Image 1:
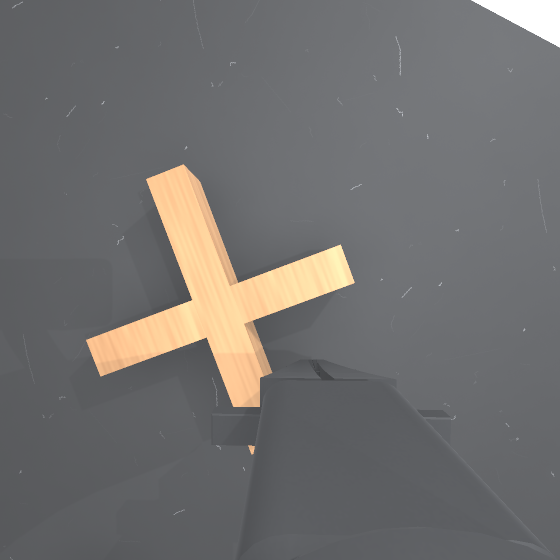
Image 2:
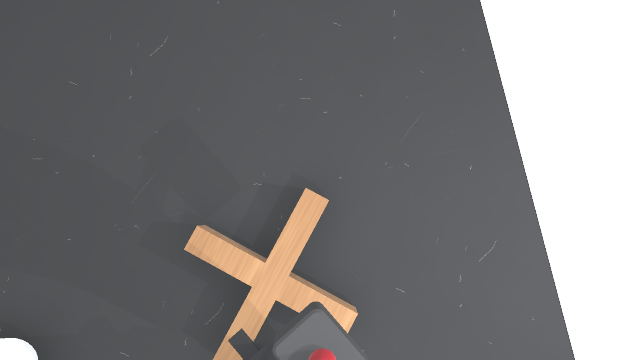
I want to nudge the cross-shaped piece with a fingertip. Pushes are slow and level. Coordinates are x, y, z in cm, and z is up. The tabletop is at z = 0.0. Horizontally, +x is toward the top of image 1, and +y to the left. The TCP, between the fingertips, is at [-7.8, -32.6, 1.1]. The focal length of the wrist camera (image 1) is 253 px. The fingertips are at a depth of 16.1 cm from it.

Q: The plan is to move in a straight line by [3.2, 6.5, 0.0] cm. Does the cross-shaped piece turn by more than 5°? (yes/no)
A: yes
